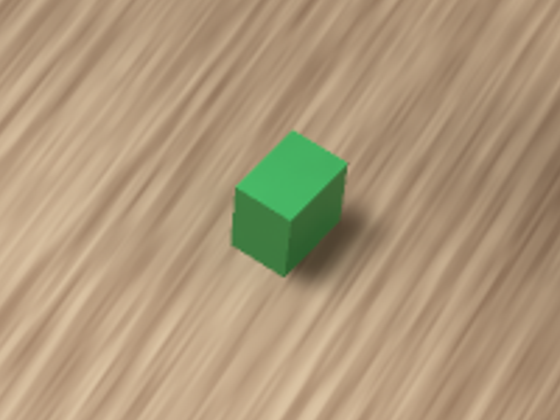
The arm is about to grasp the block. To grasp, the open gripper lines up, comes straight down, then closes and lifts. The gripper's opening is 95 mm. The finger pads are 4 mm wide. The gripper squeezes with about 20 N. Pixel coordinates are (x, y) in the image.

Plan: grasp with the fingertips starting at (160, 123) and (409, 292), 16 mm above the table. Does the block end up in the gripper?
Yes
